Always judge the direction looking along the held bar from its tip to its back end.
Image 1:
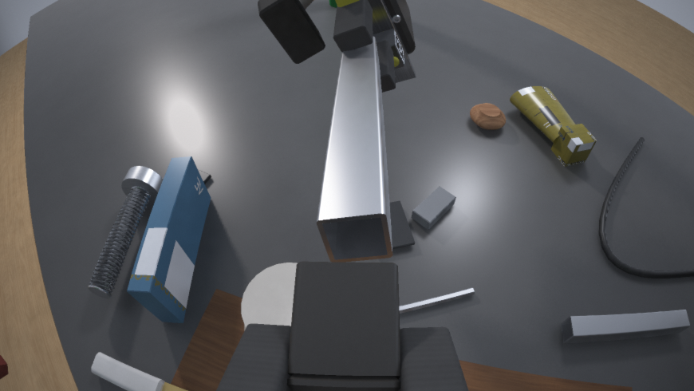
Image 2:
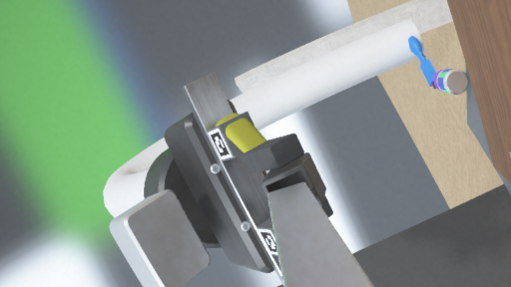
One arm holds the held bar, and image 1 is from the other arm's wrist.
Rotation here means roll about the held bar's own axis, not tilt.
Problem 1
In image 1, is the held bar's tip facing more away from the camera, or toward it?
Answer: Toward
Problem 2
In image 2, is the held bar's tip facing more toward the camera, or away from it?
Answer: Away
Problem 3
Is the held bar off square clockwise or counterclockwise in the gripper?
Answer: Clockwise
